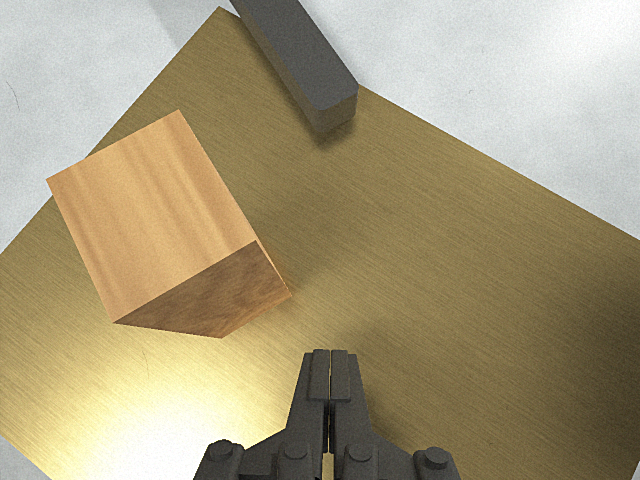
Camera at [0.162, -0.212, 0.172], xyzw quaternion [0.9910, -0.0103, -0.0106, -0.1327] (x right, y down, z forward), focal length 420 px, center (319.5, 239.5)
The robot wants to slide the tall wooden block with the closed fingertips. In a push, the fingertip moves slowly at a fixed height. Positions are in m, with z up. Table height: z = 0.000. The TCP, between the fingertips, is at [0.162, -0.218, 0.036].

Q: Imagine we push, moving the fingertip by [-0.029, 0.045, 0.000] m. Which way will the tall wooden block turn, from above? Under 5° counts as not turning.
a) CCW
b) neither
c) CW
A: a

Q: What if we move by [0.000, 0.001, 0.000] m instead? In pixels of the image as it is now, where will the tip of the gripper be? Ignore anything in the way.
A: [329, 371]

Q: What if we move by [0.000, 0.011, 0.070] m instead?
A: [327, 322]
